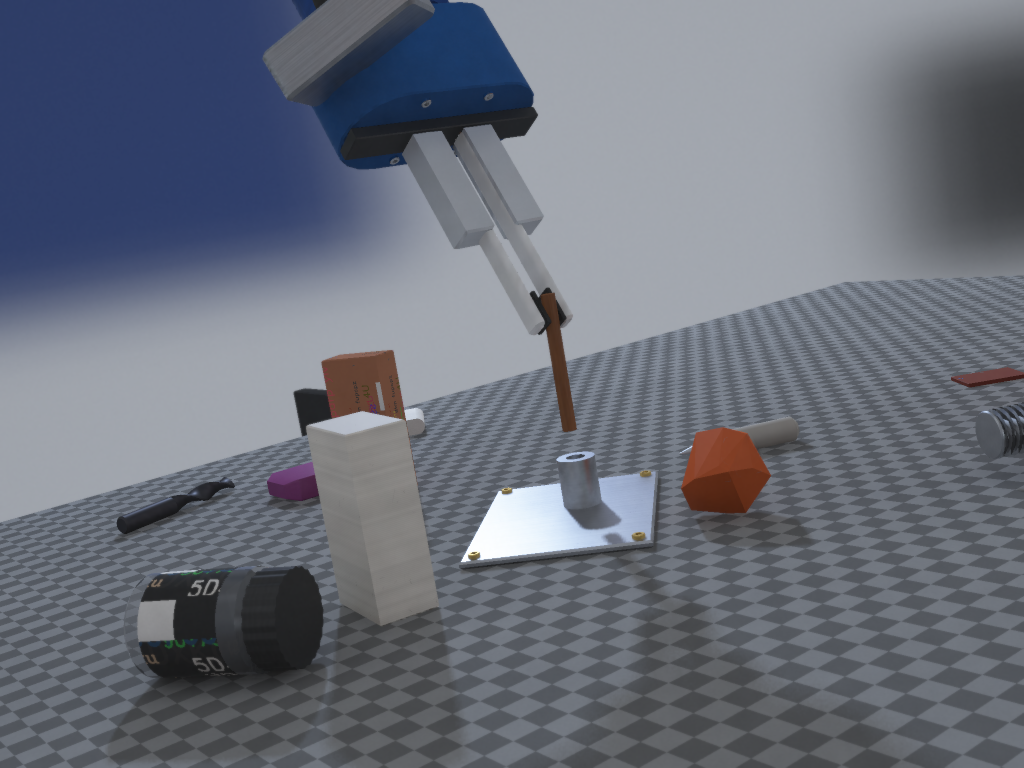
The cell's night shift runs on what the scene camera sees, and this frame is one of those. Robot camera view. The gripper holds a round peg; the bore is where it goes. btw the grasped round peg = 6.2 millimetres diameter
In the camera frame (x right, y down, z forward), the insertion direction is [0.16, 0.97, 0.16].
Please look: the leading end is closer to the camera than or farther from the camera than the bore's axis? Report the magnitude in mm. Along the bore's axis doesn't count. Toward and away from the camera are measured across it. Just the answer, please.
farther, 0.7 mm
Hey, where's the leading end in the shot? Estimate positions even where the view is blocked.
[569, 429]
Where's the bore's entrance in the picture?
[575, 456]
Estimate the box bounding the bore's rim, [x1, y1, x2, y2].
[565, 454, 585, 459]
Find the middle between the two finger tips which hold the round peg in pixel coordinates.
[552, 326]
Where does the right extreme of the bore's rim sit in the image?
[585, 455]
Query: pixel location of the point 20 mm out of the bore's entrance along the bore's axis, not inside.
[568, 412]
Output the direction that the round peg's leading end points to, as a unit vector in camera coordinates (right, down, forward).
[0.17, 0.97, 0.16]
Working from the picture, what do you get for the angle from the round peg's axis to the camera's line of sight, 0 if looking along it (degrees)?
78°
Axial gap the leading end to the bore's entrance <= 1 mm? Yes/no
no
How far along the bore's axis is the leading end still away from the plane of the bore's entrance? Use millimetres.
12.0 mm
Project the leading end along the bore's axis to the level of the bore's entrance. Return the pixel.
[574, 456]
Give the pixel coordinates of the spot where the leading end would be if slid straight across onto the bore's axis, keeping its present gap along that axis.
[571, 430]
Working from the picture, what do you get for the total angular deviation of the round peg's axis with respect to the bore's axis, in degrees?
0°
